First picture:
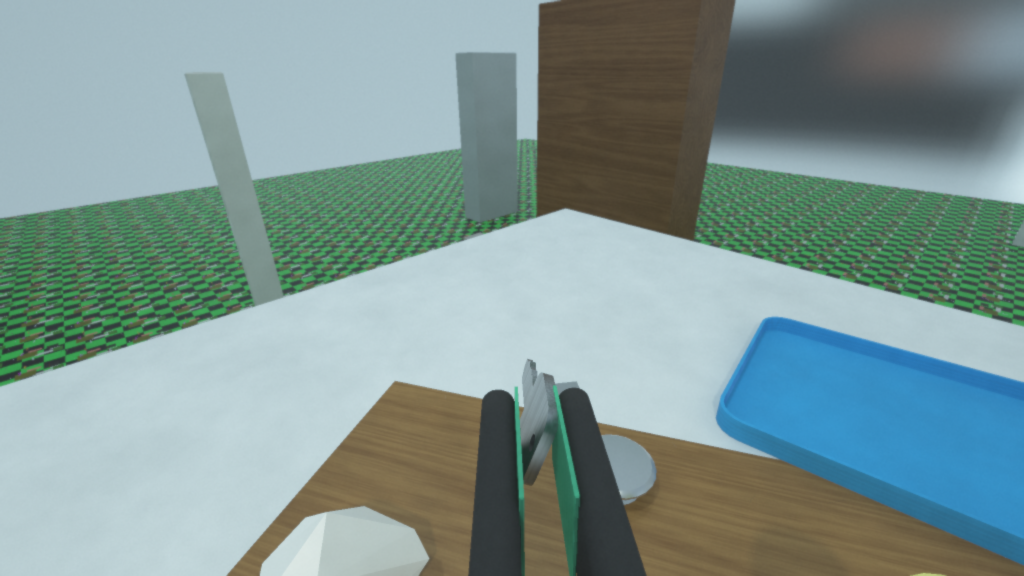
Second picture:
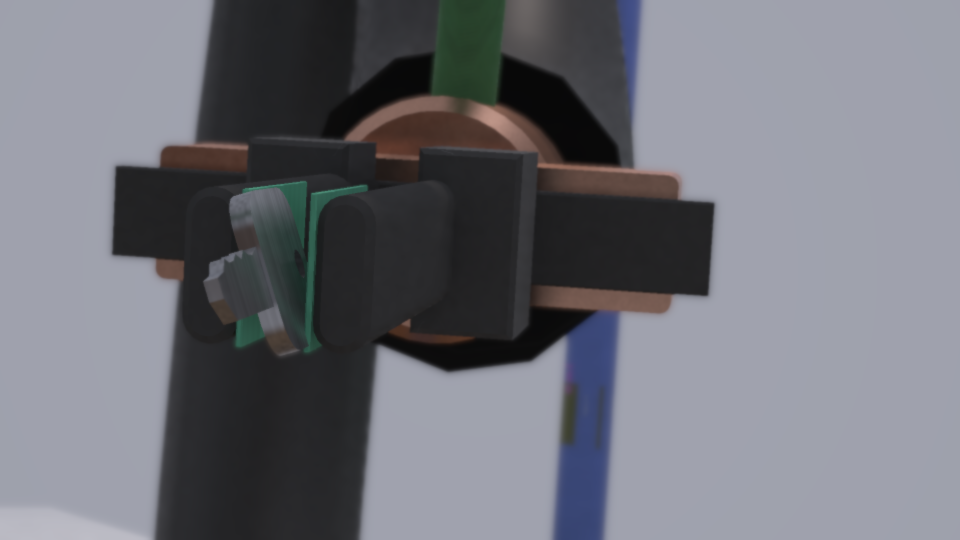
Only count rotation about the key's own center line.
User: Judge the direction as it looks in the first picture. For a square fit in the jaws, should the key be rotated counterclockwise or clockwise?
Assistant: counterclockwise
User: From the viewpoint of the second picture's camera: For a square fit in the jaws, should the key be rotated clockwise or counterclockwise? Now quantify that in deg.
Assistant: clockwise, 20°
